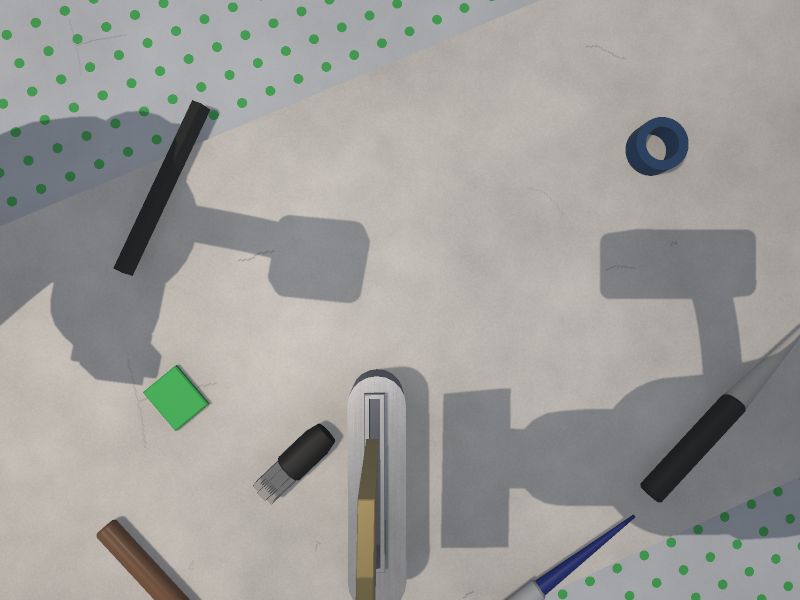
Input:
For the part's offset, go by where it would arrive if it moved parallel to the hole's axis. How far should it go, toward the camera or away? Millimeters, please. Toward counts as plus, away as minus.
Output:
+5.4 mm

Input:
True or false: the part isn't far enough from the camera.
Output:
False
